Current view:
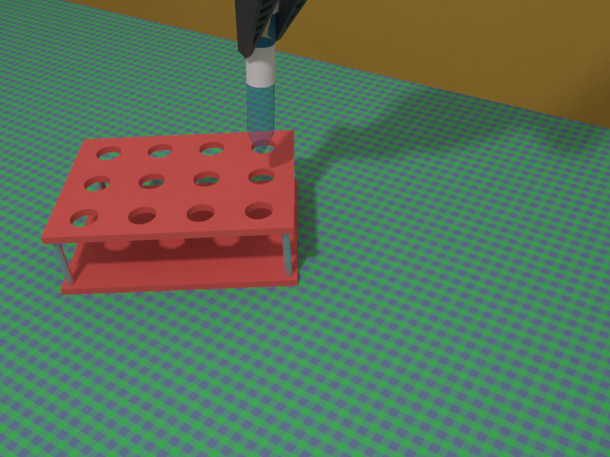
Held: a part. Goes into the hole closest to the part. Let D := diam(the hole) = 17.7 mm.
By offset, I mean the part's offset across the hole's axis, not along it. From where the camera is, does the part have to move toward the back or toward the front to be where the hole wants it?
back
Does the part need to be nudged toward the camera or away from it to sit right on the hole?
Away from it
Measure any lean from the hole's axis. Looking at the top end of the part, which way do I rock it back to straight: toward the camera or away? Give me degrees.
Toward the camera, 3°
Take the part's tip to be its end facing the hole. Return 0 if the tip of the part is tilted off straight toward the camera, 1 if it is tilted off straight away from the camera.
0
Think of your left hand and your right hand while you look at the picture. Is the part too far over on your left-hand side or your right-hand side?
It's too far over on the right-hand side.
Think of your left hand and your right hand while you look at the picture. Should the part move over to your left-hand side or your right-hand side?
It should move over to the left-hand side.
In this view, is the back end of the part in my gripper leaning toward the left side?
No
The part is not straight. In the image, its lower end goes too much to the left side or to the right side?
left
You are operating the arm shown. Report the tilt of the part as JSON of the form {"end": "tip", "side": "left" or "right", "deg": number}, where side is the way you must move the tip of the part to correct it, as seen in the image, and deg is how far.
{"end": "tip", "side": "right", "deg": 5}
